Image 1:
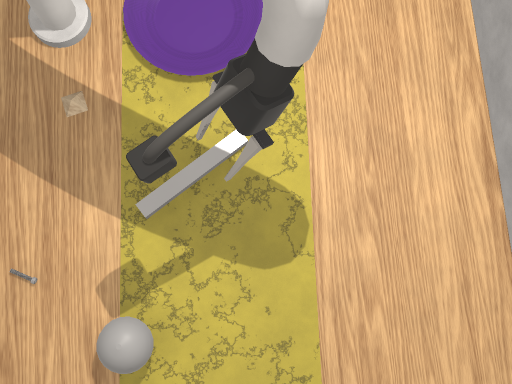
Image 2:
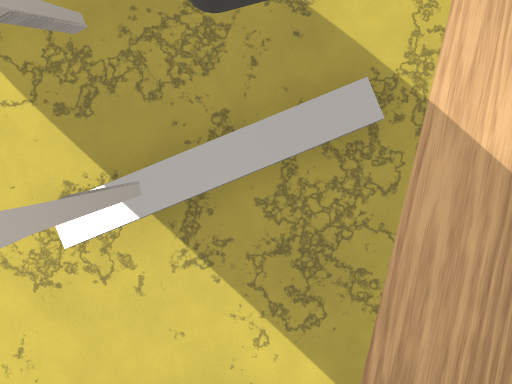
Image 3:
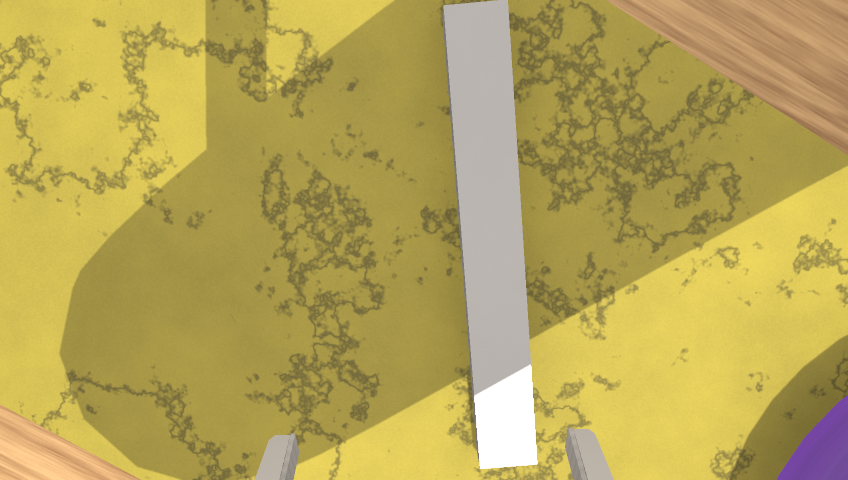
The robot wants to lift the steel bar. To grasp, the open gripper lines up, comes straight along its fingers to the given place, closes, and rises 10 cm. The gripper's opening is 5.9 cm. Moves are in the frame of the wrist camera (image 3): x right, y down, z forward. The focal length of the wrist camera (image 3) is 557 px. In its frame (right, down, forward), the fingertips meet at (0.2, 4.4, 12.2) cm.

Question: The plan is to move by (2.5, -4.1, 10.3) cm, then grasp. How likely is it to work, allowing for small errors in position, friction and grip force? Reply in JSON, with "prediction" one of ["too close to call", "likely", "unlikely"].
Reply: {"prediction": "likely"}

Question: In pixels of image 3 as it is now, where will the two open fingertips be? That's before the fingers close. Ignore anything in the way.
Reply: (416, 249) and (562, 246)

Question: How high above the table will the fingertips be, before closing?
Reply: 0.5 cm
